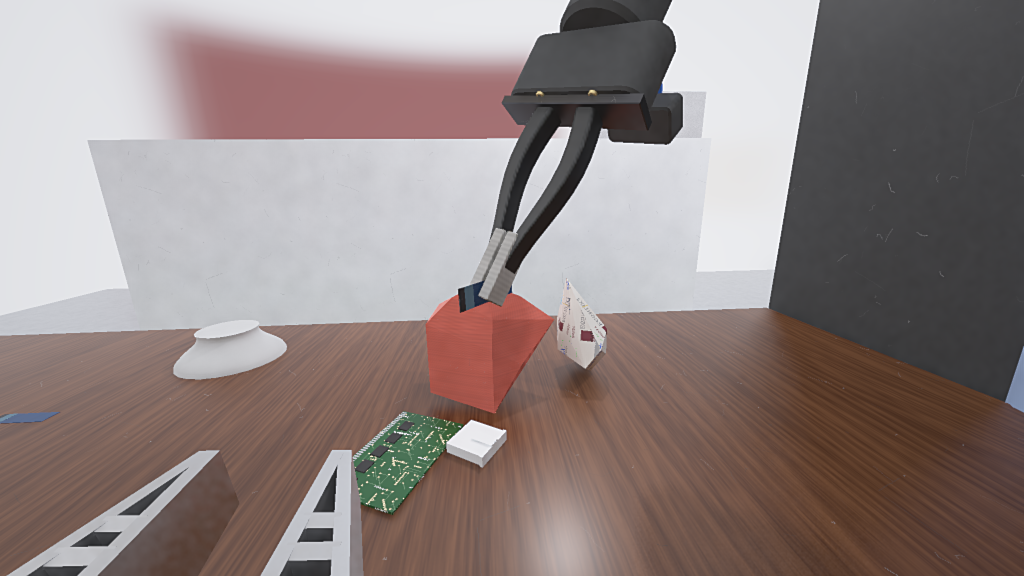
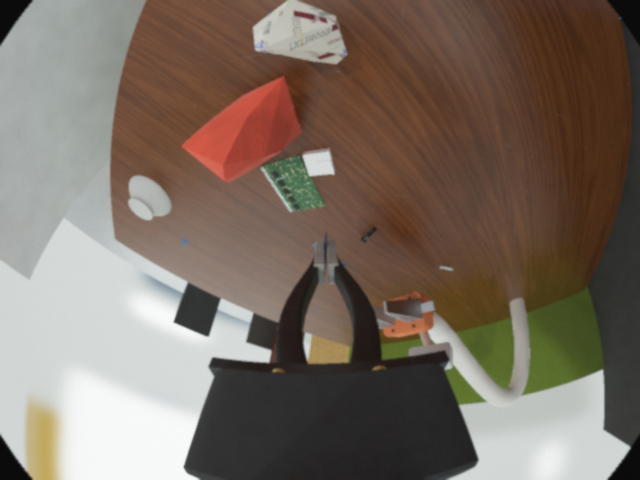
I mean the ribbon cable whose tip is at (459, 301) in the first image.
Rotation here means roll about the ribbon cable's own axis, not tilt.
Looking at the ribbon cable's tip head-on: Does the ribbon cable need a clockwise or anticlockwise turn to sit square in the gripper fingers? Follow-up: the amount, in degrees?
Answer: clockwise, 9°

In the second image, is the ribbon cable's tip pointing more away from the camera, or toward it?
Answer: away
